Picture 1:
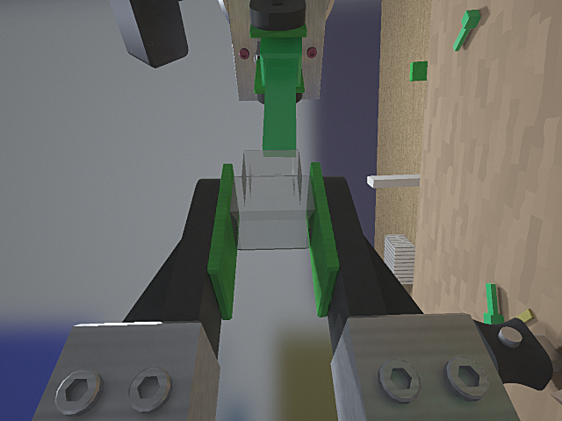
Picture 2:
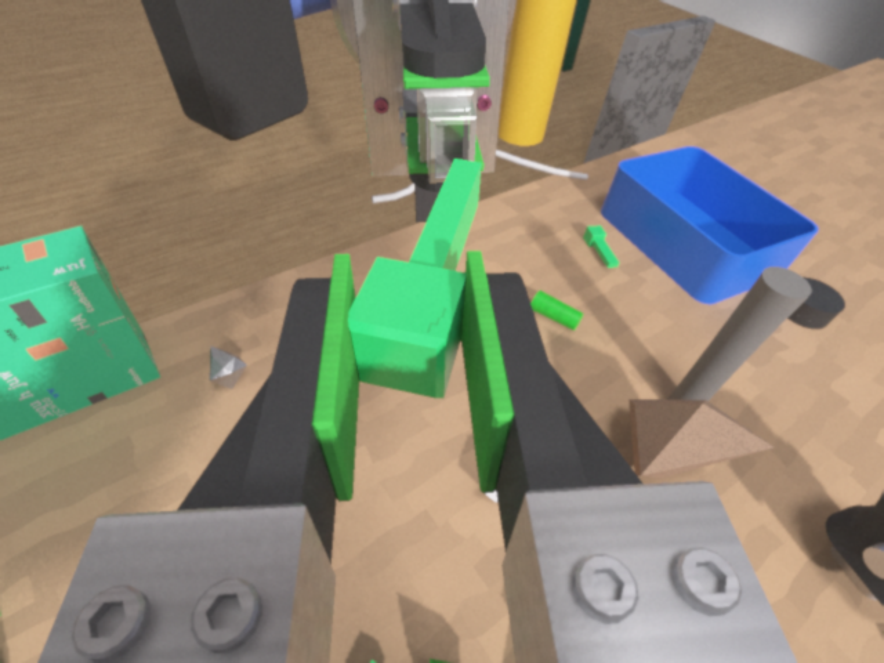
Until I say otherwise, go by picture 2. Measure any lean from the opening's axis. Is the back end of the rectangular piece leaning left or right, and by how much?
Left, 18.0°

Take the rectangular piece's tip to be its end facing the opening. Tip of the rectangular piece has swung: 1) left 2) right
2

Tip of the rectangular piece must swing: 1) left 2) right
1

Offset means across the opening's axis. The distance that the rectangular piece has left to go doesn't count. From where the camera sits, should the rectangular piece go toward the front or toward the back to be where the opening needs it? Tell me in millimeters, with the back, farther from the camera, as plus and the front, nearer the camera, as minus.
-2.7 mm

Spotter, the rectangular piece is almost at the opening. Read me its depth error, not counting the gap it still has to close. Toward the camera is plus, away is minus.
-2.7 mm

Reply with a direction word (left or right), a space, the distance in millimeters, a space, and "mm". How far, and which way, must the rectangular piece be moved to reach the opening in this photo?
left 1.7 mm
